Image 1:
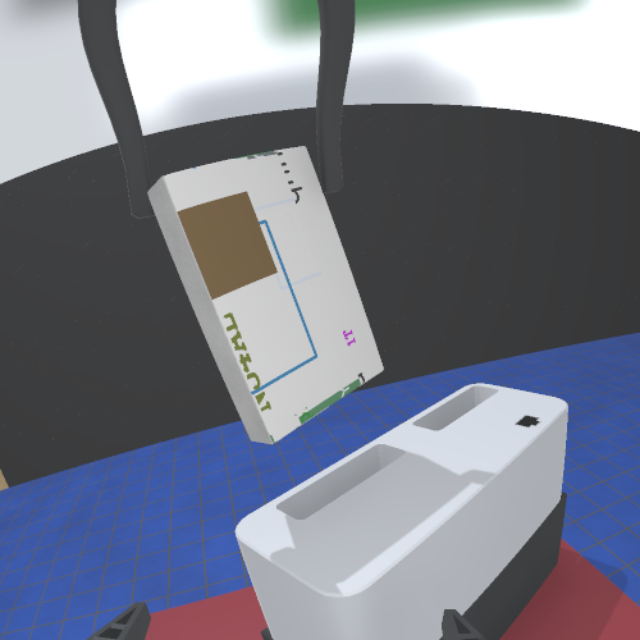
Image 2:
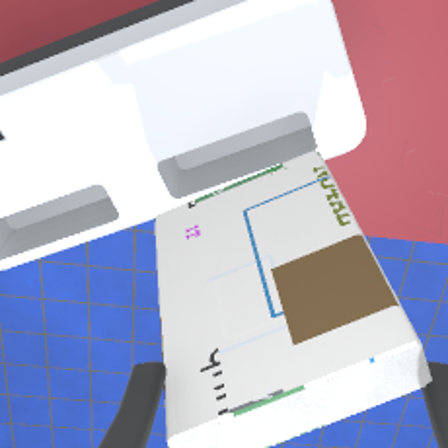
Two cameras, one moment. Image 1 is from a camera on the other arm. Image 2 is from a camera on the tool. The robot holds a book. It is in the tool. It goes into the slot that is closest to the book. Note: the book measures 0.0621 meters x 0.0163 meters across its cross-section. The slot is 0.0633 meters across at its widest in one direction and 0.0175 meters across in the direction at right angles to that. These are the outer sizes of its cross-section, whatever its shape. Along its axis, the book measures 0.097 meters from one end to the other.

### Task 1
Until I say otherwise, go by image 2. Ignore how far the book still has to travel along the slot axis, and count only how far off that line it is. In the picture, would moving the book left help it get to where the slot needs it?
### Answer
Yes

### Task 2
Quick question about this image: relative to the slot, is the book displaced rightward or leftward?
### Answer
It's displaced rightward.

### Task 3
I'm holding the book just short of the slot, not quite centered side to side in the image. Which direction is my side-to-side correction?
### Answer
Leftward.

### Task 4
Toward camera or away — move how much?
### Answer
3.0 mm toward the camera.

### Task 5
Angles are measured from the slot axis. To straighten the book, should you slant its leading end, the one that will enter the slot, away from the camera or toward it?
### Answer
away

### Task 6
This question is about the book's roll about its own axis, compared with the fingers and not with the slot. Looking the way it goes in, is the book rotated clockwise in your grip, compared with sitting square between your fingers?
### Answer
No

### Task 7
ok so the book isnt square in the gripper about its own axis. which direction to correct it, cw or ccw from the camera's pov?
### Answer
cw

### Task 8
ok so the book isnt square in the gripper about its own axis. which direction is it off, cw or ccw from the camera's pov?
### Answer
ccw

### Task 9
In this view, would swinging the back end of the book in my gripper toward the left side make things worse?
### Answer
No

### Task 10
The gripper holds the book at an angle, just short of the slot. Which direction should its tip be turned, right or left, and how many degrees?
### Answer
Right, 10 degrees
